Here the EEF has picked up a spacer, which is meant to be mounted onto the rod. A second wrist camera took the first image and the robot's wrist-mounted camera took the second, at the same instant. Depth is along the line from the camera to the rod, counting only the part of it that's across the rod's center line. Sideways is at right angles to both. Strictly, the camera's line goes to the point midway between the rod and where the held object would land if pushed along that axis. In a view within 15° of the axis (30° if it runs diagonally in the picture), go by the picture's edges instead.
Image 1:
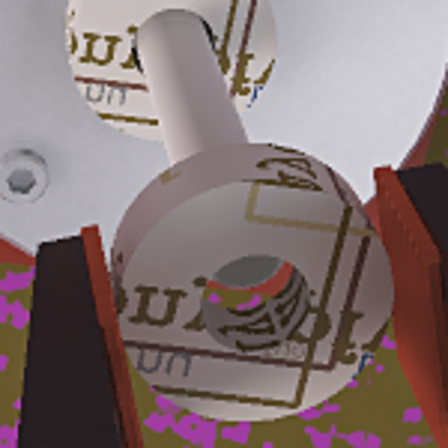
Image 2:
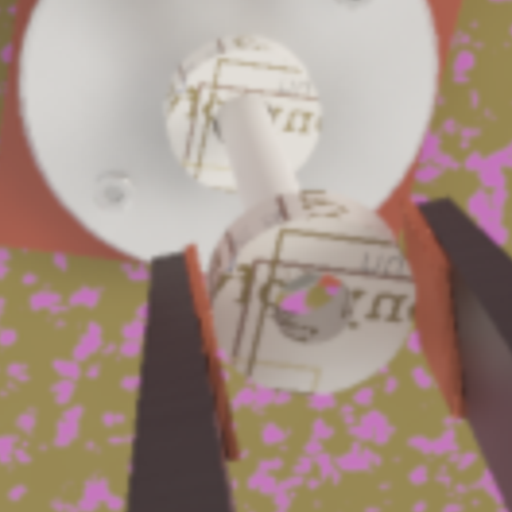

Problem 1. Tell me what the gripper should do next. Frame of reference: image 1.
Shift the spacer 0.5 mm away from the camera. Then guide it straight on.
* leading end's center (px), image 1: (240, 262)
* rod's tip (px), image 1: (244, 253)
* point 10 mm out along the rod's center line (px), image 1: (264, 312)
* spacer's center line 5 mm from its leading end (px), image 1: (250, 291)
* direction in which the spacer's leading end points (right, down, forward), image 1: [0.00, -0.44, 0.90]
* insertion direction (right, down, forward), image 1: [0.00, -0.45, 0.89]
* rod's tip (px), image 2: (294, 266)
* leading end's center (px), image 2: (303, 277)
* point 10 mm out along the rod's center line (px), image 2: (308, 308)
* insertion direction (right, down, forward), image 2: [0.00, -0.43, 0.90]
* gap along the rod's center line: 2.2 mm
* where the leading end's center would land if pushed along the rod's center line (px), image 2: (299, 268)
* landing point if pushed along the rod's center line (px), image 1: (236, 249)
